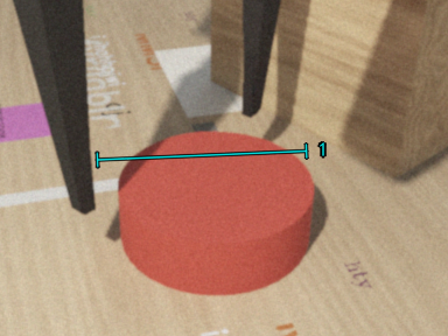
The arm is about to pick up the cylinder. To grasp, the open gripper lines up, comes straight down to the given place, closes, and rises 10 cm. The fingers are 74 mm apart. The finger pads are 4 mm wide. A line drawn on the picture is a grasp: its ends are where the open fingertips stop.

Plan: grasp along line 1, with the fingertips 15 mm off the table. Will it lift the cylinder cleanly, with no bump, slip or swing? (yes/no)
no
